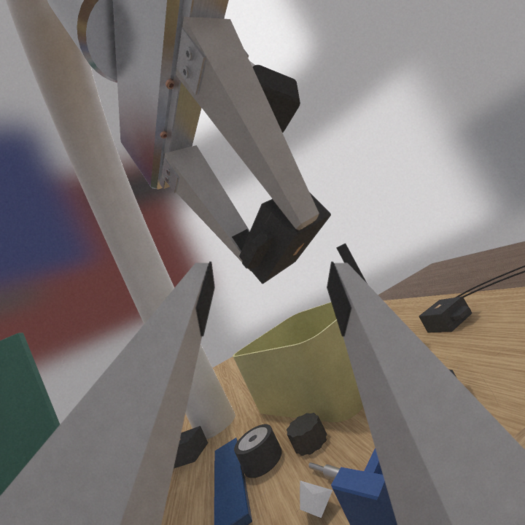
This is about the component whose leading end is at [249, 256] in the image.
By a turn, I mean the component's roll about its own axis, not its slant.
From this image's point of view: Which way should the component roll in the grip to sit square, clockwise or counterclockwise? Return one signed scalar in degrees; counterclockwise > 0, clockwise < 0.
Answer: -11
